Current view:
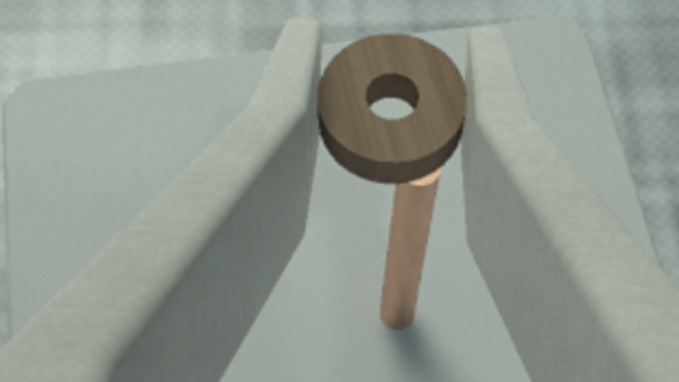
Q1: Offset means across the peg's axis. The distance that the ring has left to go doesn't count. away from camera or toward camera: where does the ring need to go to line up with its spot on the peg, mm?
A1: away from camera, 6 mm
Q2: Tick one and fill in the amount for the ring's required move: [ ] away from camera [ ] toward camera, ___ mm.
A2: Away from camera, 6 mm
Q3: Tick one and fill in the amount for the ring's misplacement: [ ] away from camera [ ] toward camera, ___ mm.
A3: Toward camera, 6 mm
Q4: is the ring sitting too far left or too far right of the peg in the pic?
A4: too far left
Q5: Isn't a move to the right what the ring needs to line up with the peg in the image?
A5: Yes
